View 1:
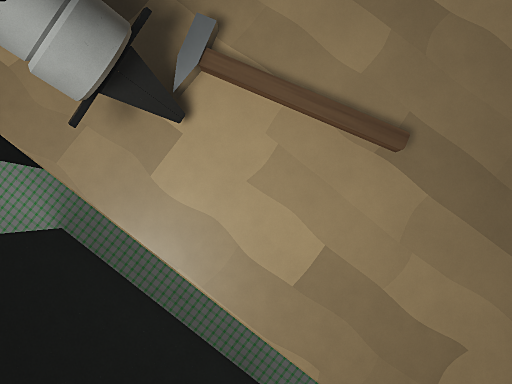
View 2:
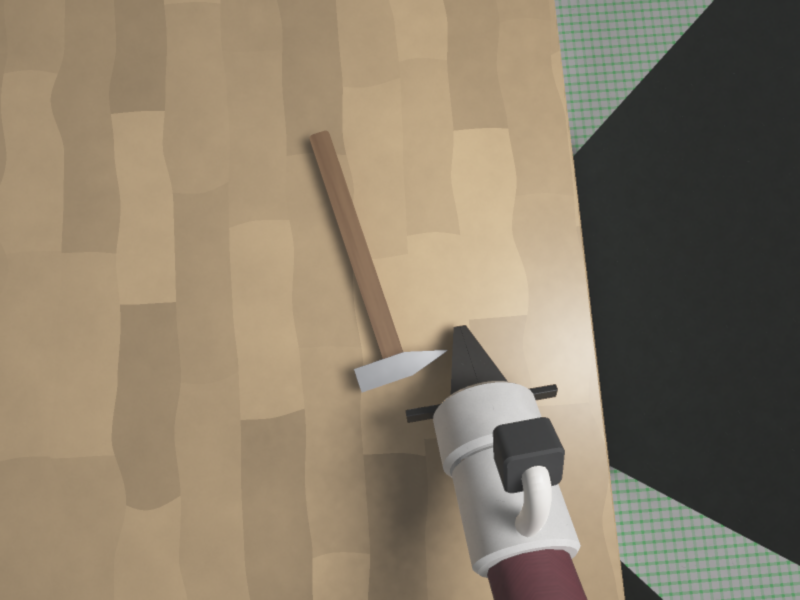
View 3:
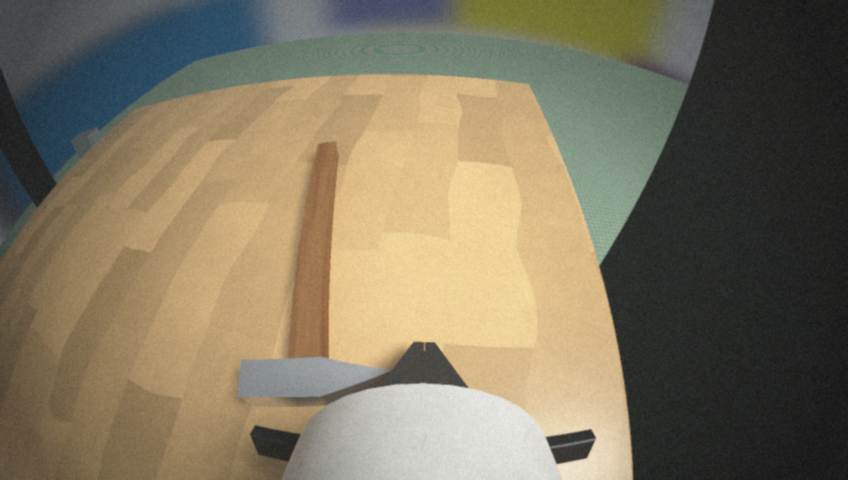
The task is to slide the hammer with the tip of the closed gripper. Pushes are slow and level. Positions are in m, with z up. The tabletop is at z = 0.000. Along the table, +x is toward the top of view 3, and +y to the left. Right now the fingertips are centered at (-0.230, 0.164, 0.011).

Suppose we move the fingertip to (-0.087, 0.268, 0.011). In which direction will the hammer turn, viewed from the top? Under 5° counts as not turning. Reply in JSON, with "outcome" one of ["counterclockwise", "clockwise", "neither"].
{"outcome": "counterclockwise"}

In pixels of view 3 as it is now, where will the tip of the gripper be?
(302, 181)

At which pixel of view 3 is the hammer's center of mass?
(303, 353)

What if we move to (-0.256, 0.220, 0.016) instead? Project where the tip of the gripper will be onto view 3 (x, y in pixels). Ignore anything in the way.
(313, 384)

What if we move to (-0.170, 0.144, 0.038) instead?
(457, 228)

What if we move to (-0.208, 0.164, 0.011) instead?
(424, 310)

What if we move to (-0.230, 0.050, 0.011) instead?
(612, 333)
